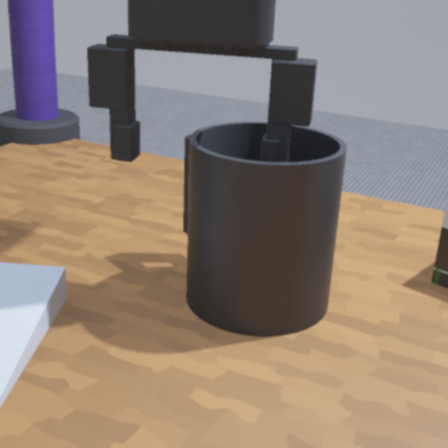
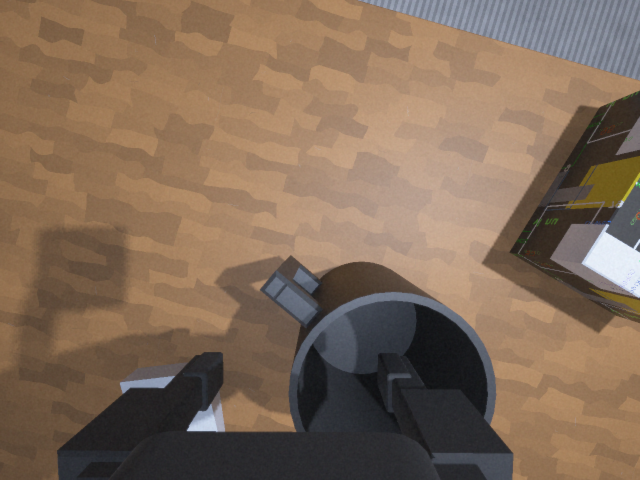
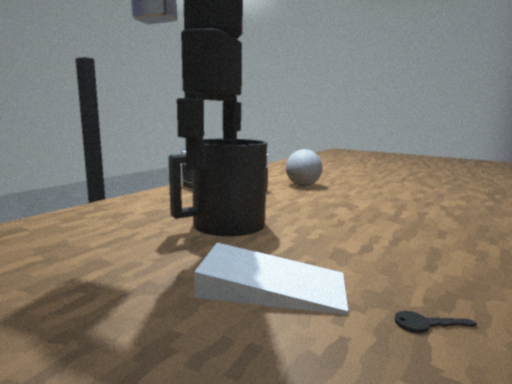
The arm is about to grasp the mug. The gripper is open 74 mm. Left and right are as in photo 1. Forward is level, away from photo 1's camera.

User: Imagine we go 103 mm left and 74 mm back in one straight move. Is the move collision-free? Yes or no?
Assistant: No
